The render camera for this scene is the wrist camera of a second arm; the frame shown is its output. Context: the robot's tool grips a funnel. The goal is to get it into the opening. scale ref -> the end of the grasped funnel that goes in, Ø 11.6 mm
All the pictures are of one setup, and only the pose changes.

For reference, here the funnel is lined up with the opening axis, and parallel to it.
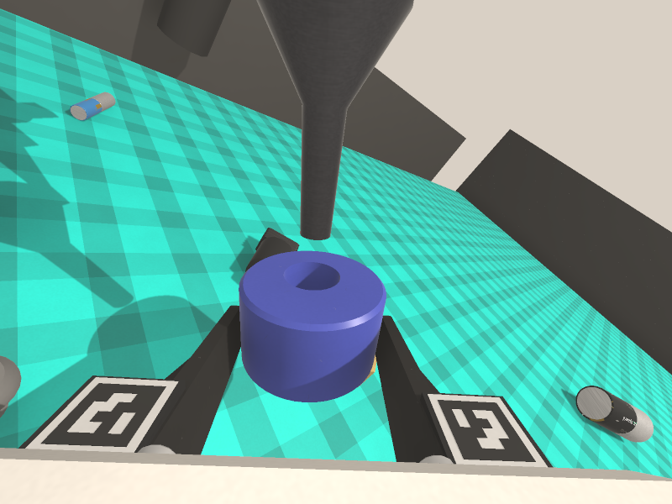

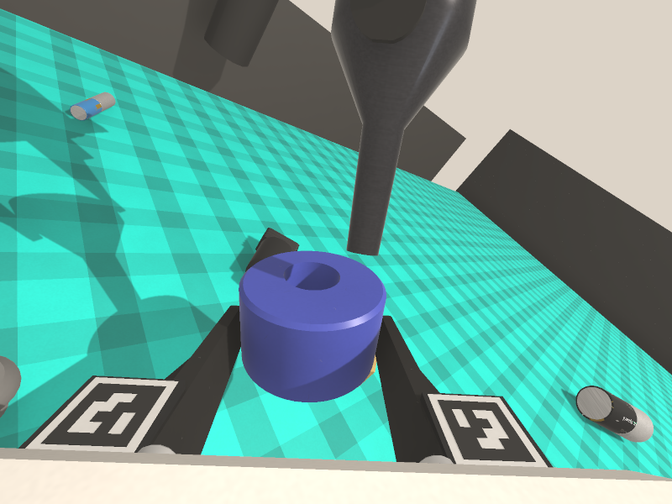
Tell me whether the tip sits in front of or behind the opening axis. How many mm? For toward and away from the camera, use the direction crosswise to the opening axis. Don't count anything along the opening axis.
6.0 mm in front
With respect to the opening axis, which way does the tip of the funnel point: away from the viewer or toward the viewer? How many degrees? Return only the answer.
18° toward
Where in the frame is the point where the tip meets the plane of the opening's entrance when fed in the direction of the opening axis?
[356, 289]

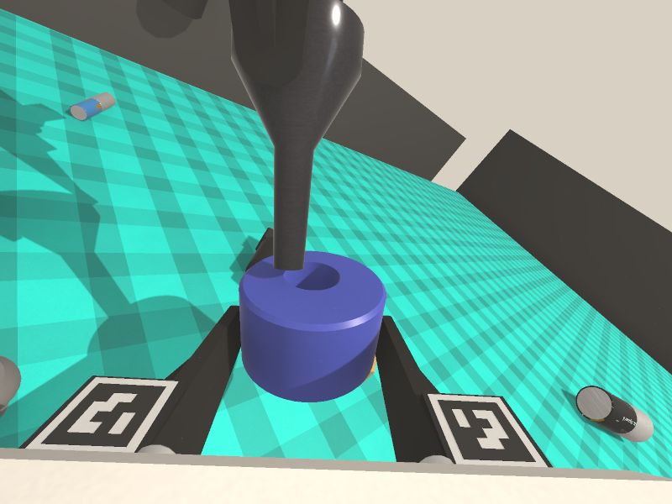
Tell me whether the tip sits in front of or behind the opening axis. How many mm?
2.2 mm in front
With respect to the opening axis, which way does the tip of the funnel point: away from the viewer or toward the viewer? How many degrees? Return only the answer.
17° toward
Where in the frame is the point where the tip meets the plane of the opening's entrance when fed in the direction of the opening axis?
[288, 277]

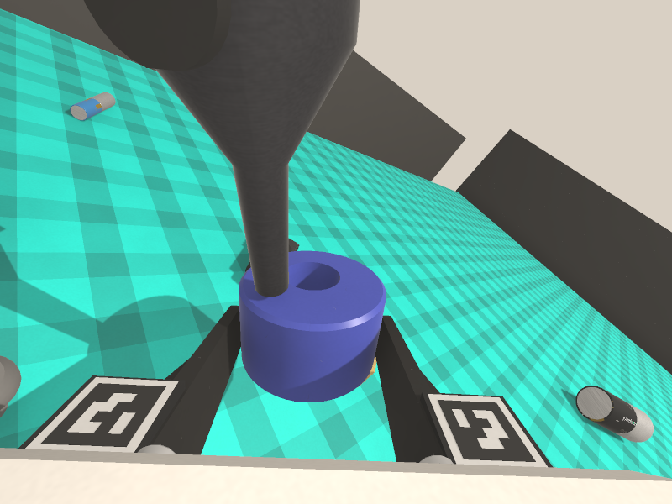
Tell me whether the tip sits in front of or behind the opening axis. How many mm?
12.0 mm in front
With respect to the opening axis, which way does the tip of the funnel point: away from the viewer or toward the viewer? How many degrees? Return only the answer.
12° away
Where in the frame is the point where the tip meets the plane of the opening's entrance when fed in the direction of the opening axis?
[271, 294]

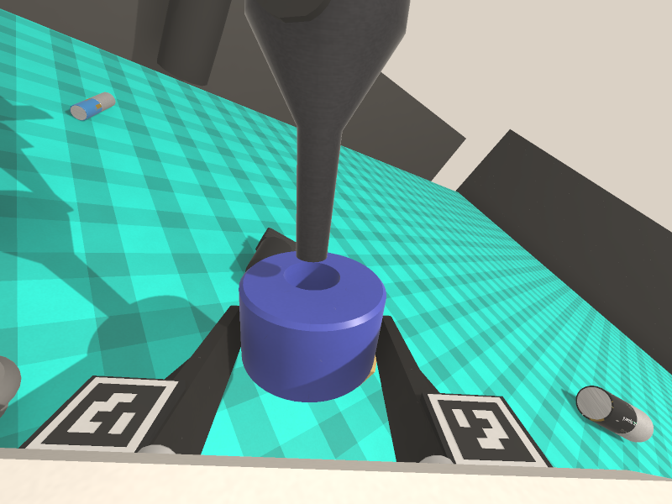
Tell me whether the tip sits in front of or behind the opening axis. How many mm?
4.2 mm in front
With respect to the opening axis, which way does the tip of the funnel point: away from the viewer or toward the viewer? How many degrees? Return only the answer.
3° toward
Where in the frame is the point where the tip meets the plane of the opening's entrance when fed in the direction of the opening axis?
[309, 281]

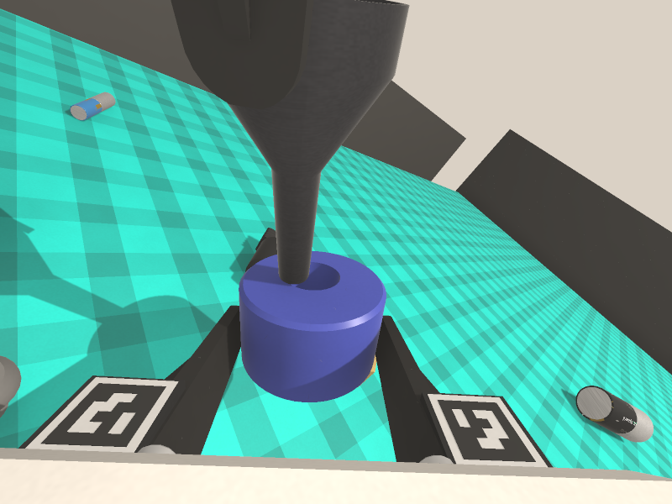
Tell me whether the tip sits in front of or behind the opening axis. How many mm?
3.4 mm in front
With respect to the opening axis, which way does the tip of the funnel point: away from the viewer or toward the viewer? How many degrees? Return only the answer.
16° away
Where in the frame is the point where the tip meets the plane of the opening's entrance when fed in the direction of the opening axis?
[293, 279]

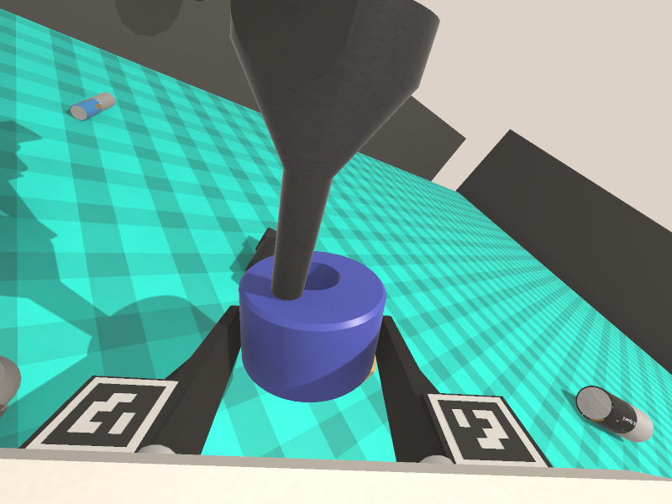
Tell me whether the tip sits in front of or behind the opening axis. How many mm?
10.7 mm in front
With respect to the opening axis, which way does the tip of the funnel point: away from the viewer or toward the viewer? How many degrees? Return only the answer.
7° away
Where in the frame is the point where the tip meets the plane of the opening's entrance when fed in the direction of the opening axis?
[287, 292]

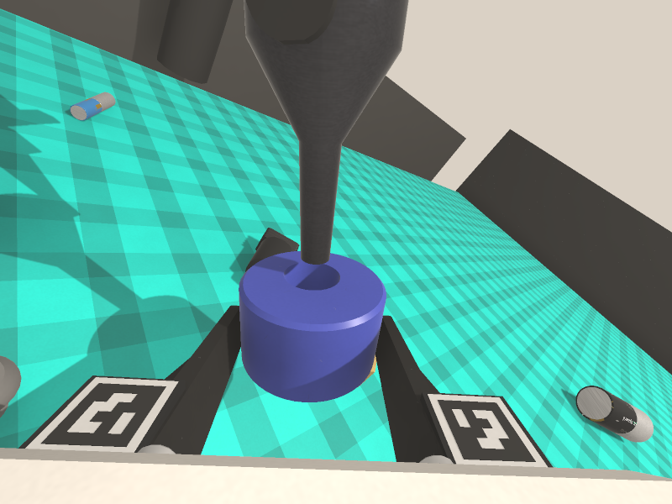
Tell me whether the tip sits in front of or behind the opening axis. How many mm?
1.6 mm behind
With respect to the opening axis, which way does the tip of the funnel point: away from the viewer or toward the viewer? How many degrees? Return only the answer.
2° away
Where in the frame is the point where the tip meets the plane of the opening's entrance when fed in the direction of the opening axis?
[314, 272]
